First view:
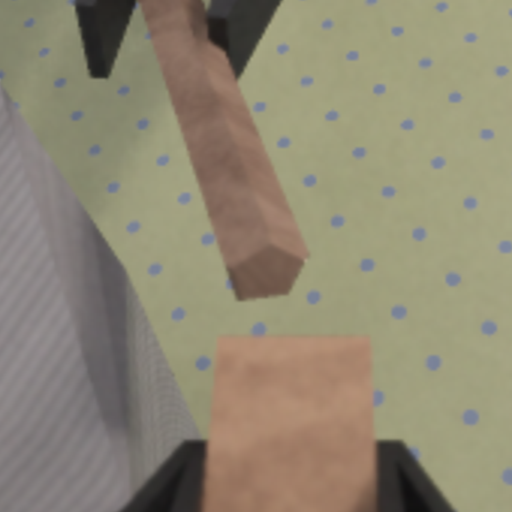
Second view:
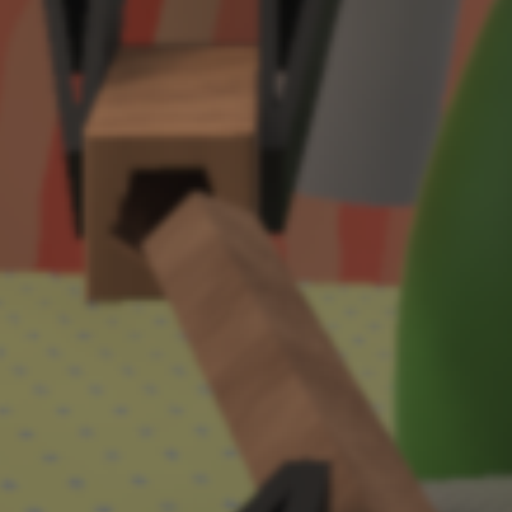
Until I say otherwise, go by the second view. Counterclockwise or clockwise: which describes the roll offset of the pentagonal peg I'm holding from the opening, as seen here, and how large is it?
Clockwise, 28°.

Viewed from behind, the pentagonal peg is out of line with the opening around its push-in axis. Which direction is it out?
Clockwise

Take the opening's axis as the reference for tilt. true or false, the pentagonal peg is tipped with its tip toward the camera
true

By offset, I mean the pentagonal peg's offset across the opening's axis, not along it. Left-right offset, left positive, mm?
-3.3 mm

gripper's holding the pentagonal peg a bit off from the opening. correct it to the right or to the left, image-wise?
to the left

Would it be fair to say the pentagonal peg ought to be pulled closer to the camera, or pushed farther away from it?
pushed

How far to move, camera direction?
2.4 mm away from the camera.

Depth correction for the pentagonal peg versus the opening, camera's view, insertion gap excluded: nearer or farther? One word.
farther

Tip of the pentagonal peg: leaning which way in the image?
Left

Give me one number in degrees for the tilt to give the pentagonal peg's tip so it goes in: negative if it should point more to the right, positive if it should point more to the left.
-18°
